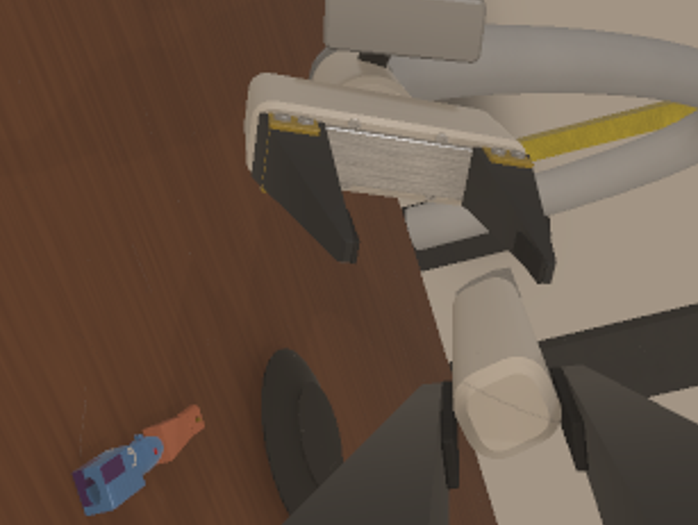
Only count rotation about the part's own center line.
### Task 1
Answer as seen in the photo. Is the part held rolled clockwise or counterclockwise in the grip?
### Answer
Counterclockwise
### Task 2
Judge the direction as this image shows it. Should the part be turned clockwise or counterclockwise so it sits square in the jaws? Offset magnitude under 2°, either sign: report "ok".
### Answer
Clockwise
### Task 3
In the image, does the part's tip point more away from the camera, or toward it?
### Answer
Away
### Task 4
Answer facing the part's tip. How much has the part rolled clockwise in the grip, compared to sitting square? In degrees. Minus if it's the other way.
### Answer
18
